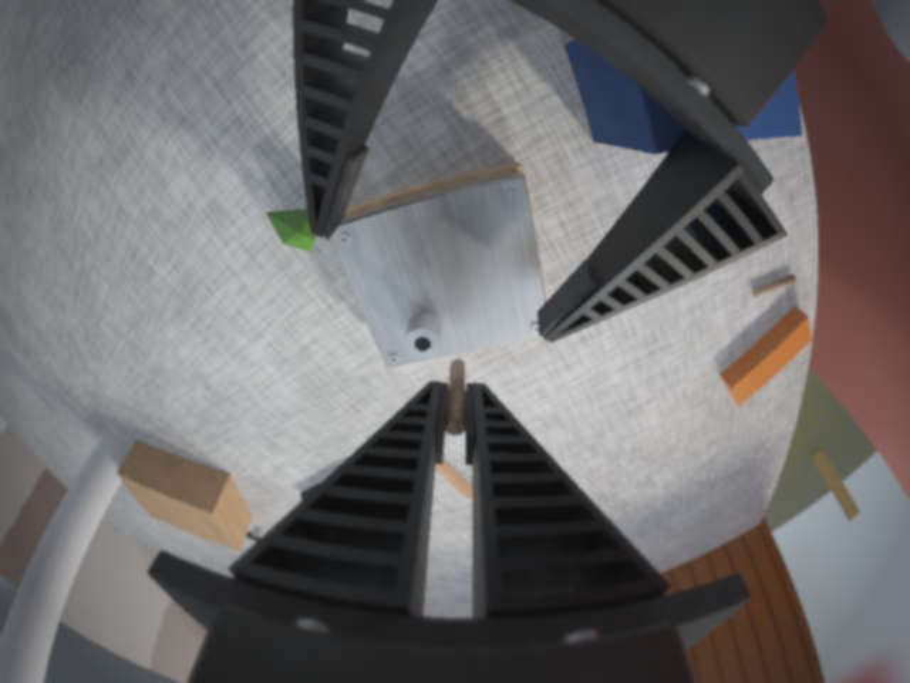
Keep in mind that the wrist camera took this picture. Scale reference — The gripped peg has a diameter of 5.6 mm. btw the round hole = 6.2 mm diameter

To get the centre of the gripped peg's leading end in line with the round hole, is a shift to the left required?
yes
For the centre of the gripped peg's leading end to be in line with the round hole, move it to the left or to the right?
left
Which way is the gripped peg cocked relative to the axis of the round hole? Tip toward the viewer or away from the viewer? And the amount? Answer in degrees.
away, 10°
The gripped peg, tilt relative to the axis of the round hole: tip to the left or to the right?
right
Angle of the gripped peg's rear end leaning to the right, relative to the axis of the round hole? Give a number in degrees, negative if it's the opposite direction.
-2
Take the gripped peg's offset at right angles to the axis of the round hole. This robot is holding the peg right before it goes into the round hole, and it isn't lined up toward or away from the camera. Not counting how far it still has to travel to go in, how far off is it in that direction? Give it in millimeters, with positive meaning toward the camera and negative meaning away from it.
-4.5 mm
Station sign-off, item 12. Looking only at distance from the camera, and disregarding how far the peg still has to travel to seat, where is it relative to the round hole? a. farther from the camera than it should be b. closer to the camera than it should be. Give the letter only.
a
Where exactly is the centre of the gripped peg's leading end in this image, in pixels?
[457, 365]
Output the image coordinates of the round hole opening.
[422, 344]
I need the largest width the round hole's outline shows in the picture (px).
17 px
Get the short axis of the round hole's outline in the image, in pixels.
14 px
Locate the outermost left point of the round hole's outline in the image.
[413, 344]
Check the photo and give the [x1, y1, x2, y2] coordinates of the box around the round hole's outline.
[413, 337, 431, 351]
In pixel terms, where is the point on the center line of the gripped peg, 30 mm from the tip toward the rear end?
[455, 415]
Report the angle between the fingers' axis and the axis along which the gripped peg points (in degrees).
0°
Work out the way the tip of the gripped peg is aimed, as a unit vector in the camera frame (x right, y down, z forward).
[0.02, -0.40, 0.91]
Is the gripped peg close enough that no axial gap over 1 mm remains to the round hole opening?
no
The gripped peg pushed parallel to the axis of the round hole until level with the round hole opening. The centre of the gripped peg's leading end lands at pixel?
[457, 356]
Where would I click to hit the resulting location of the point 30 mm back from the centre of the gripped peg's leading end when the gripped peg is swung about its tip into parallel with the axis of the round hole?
[458, 429]
